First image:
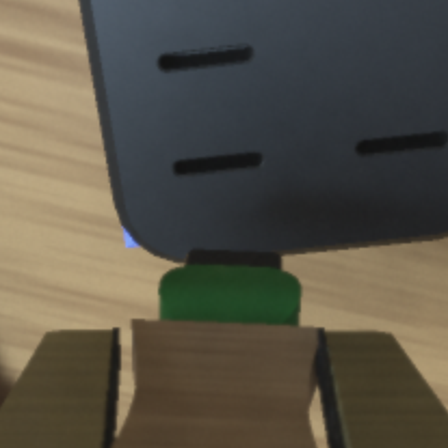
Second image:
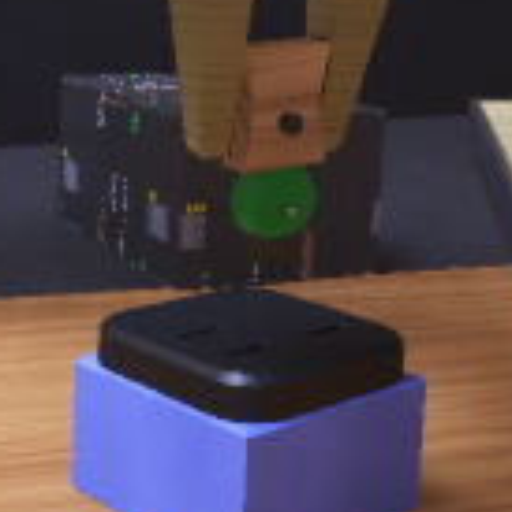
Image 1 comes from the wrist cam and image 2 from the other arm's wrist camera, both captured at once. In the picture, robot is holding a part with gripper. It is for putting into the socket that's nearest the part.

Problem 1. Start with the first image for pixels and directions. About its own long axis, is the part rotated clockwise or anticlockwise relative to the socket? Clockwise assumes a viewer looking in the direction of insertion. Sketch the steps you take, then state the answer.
Across its leading end, its midline runs from [189, 254] to [279, 258]
Matched to the socket, that would run from [189, 259] to [279, 253]
So it's rolled about 8° clockwise
=> clockwise

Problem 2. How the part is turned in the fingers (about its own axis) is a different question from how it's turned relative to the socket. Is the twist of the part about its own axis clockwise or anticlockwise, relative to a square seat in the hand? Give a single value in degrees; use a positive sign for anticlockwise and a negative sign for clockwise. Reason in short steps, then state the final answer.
Across its leading end, its midline runs from [189, 254] to [279, 258]
Square in the fingers, that would run from [189, 254] to [279, 258]
So it's rolled about 0°
=> 0

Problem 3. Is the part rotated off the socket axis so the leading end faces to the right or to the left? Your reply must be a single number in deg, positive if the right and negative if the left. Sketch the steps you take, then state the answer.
Leading end at [234, 256]
30 mm back along its center line: [221, 398]
If it were straight, that would be at [237, 388]
The difference has a component of 16.2 px to the left
At about 9.65 px/mm, that's 16.2 / 9.65 = 1.7 mm
Its back end leans asin(1.7 / 30) = 3° that way, so its leading end points to the right
=> 3

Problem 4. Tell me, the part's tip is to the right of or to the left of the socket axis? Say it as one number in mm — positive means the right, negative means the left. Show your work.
Leading end at [234, 256], socket at [218, 164]
Gap along the axis ≈ 20.4 mm
Pushed straight in, it lands at [232, 189]
Its miss has a component of 13.8 px to the right
Scale that way ≈ 7.25 px/mm
Offset = 13.8 / 7.25 = 1.9 mm
=> 1.9

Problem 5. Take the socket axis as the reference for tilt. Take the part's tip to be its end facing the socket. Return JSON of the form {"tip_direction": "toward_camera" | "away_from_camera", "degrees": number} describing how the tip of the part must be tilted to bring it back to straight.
{"tip_direction": "away_from_camera", "degrees": 2}

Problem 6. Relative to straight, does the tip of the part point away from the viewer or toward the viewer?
toward

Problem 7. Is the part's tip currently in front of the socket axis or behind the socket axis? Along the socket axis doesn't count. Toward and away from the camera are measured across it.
behind

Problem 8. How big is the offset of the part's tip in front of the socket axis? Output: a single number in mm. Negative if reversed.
-3.8
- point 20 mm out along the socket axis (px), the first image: [218, 227]
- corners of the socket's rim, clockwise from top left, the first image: [173, 162], [261, 152], [262, 166], [175, 176]
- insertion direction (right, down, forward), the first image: [0.03, -0.54, 0.84]
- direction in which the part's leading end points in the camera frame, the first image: [0.08, -0.58, 0.81]
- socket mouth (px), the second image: [246, 349]
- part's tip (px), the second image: [270, 260]
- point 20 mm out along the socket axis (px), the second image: [251, 259]
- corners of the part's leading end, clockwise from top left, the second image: [246, 264], [288, 255], [294, 257], [251, 266]
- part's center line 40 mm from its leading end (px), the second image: [278, 73]
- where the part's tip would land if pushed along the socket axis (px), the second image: [265, 353]

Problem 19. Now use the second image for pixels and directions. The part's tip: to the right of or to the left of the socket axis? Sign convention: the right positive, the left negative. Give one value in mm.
4.0

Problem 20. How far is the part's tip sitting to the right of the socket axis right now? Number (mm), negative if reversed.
4.0
